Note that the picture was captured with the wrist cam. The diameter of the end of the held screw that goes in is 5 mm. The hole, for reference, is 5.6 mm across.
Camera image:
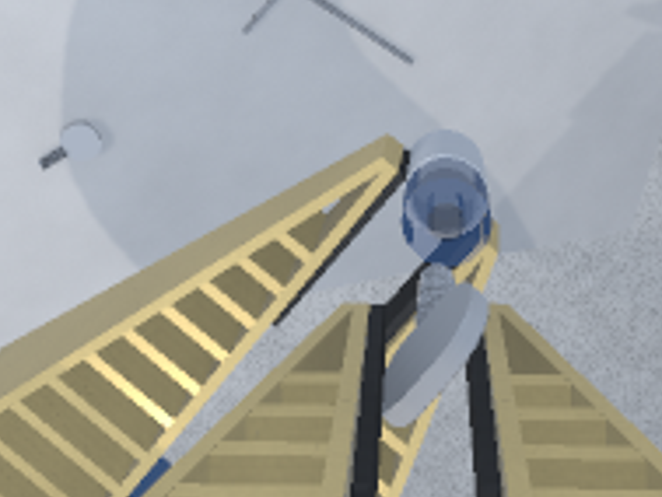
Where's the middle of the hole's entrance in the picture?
(446, 222)
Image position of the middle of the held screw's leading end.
(437, 280)
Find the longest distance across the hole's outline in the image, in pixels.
37 px
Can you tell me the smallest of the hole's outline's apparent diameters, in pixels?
36 px
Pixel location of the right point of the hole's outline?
(464, 222)
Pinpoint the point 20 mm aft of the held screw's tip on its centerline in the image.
(431, 368)
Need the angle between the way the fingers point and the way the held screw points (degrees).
5°
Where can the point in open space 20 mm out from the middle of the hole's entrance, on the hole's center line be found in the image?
(448, 285)
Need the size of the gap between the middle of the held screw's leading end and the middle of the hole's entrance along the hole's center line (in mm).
16.1 mm
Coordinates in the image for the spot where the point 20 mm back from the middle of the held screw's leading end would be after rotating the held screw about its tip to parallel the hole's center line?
(437, 360)
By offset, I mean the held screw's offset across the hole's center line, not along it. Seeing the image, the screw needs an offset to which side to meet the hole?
The right
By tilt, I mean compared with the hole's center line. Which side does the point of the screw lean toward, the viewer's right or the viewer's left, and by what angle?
The viewer's right, 2°
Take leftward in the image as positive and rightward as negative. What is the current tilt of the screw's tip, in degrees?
-2°
